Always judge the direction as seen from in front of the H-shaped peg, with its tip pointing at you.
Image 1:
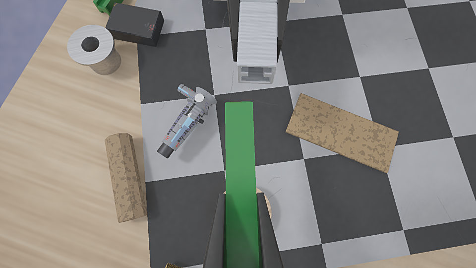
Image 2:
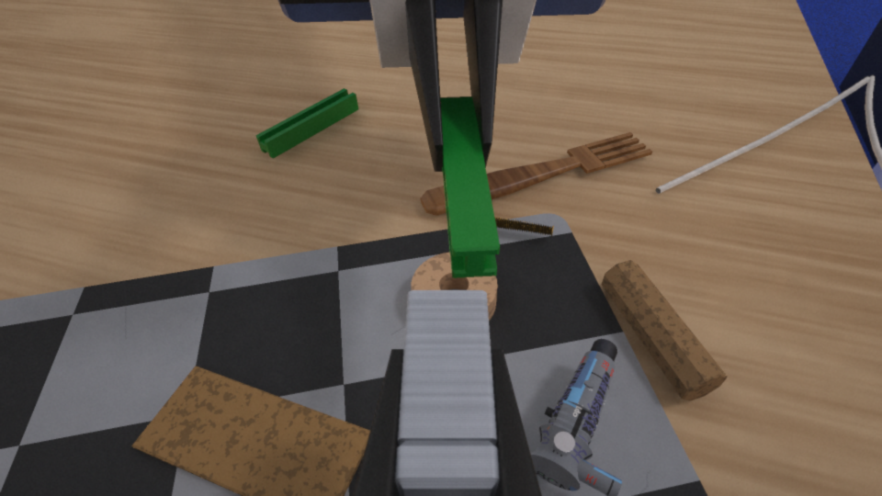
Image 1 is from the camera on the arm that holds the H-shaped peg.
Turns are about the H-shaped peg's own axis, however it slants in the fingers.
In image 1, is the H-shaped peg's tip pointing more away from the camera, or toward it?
Away
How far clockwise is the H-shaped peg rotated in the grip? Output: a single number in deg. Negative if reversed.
0.0
